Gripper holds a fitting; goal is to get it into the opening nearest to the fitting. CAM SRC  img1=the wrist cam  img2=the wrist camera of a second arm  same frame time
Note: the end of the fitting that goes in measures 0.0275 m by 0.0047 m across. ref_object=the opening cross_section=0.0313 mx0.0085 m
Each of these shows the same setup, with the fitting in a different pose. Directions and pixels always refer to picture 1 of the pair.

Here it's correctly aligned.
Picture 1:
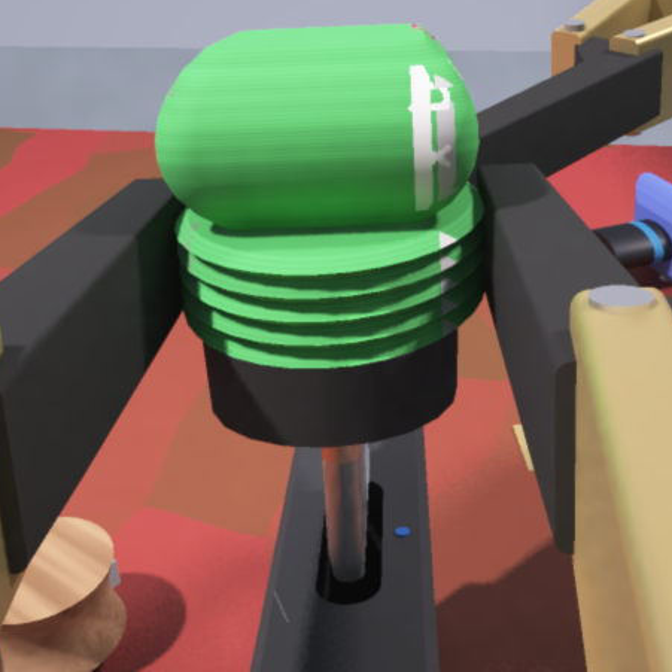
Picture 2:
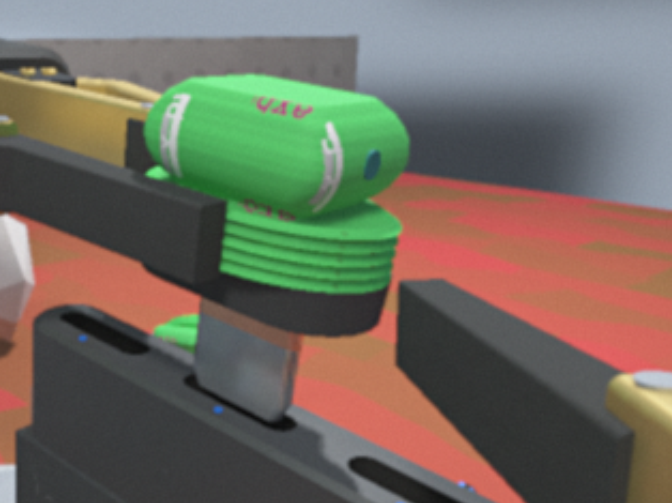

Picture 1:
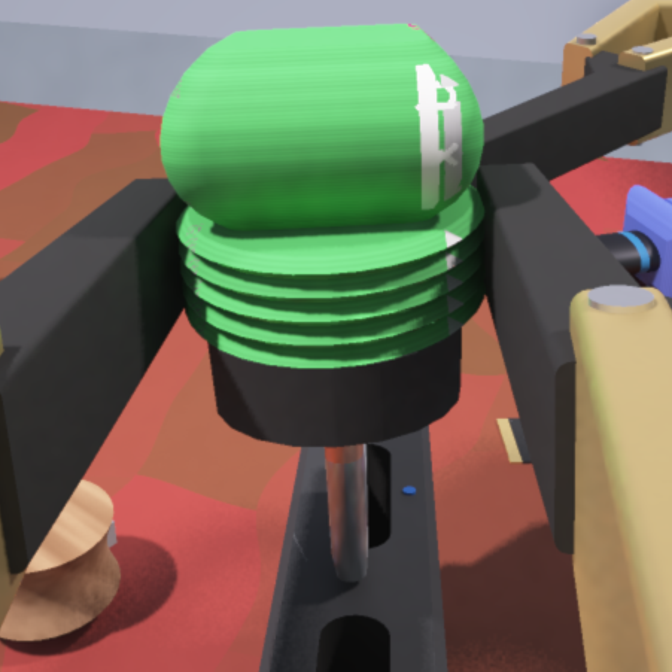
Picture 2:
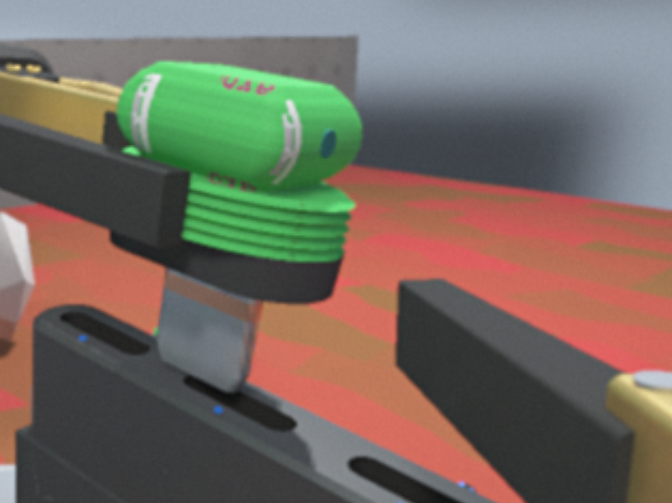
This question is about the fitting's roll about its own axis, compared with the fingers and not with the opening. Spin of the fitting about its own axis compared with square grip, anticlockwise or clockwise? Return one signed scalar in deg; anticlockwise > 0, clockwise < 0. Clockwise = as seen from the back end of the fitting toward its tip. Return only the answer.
2
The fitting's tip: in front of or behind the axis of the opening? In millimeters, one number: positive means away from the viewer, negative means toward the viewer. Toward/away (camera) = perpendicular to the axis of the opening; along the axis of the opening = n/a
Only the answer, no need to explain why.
-13
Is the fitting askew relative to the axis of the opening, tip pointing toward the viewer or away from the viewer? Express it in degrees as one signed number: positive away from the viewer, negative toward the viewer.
0
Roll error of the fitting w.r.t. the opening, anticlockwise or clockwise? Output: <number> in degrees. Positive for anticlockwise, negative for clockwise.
2
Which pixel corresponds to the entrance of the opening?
(363, 491)
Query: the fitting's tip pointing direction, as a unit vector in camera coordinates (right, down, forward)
[0.04, 0.96, 0.27]
